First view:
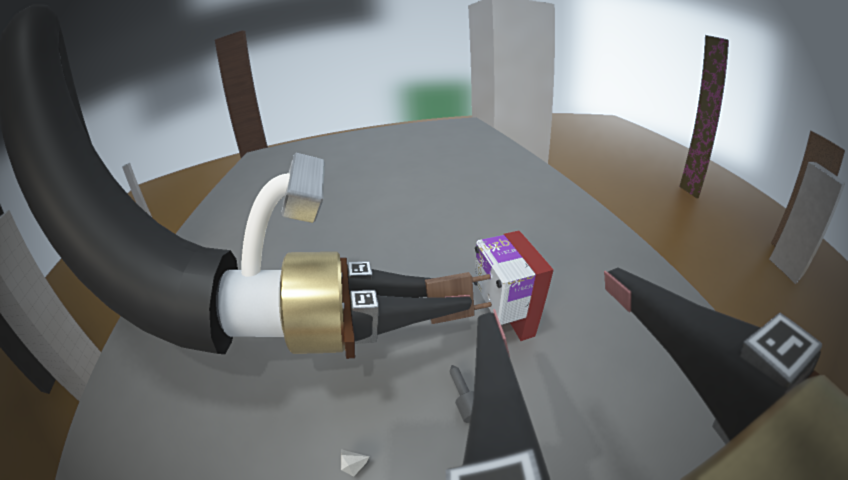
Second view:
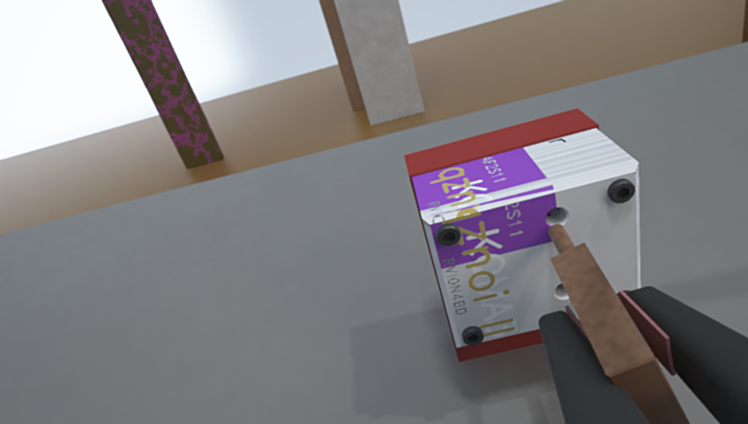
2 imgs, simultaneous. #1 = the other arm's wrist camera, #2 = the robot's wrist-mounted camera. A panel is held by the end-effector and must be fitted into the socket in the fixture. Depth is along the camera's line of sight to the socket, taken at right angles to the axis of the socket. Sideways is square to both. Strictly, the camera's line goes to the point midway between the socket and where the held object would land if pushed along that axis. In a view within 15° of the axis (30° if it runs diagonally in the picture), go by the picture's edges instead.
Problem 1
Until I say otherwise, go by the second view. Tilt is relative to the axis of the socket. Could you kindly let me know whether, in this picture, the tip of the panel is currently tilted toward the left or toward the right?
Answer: The tip is tilted toward the right.
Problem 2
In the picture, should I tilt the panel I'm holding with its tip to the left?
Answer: Yes
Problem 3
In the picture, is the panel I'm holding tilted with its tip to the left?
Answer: No
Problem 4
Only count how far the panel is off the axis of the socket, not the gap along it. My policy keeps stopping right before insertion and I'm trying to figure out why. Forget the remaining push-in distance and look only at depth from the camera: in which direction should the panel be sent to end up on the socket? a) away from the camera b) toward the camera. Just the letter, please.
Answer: b
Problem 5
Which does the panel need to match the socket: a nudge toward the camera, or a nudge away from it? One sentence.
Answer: It needs a nudge toward the camera.
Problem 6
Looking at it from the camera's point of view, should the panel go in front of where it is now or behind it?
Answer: front
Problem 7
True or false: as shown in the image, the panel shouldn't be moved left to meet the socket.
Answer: False
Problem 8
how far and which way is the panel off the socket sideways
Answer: 2.0 mm right
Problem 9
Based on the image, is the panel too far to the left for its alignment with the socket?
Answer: No
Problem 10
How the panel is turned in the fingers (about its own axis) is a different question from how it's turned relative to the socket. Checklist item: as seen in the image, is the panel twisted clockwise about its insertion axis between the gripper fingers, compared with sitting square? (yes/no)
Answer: No
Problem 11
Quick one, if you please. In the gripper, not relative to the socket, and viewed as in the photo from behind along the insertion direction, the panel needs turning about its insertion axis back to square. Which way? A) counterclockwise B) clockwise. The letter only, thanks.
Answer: B
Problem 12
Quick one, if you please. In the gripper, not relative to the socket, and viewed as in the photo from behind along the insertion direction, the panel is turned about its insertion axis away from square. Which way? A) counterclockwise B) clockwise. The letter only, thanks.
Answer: A
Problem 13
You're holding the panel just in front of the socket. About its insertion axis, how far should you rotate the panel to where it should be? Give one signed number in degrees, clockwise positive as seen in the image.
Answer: +18°
